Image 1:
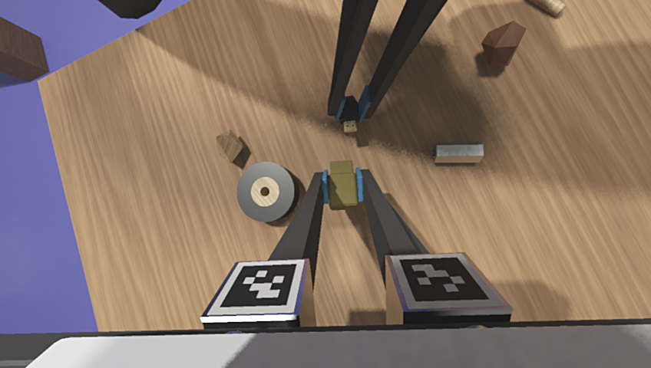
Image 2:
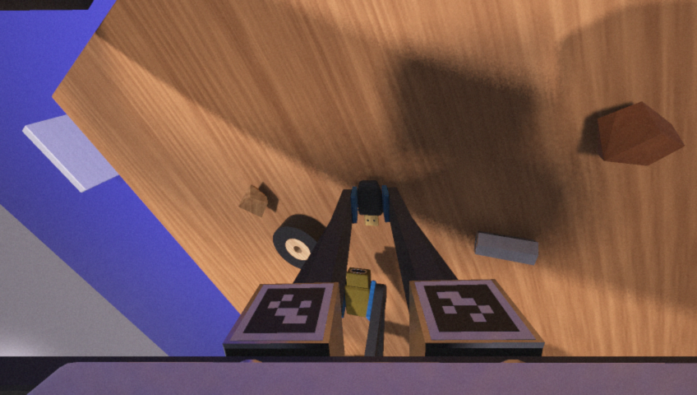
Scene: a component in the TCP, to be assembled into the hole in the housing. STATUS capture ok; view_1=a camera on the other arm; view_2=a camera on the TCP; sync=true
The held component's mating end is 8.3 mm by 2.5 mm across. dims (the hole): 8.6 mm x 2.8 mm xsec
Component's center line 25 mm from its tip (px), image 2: (368, 182)
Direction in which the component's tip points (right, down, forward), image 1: [0.07, 0.95, -0.30]
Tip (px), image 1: (350, 131)
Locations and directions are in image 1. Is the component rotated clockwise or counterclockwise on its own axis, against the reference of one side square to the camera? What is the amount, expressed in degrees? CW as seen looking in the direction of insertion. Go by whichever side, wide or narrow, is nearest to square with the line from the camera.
Hard to tell from this view: somewhere between 16° clockwise and 21° counterclockwise. A closer look or another angle would help.
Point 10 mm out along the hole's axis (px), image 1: (340, 148)
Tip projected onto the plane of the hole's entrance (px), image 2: (373, 266)
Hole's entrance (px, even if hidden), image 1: (341, 163)
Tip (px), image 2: (372, 224)
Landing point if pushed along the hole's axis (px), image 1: (353, 167)
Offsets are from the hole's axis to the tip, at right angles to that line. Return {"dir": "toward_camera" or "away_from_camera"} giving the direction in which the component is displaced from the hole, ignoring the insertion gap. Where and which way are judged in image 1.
{"dir": "away_from_camera"}
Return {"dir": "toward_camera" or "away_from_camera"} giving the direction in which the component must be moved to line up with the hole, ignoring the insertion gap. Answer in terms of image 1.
{"dir": "toward_camera"}
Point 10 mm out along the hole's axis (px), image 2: (357, 255)
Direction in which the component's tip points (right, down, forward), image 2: [0.11, 0.94, 0.33]
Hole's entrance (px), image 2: (358, 271)
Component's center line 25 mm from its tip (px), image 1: (347, 98)
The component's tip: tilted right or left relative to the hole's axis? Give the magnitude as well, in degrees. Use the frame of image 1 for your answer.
Right, 2°
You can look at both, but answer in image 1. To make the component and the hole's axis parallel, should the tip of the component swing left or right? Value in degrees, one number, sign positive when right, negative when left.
-2
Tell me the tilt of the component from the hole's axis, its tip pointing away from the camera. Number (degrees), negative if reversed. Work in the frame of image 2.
+3
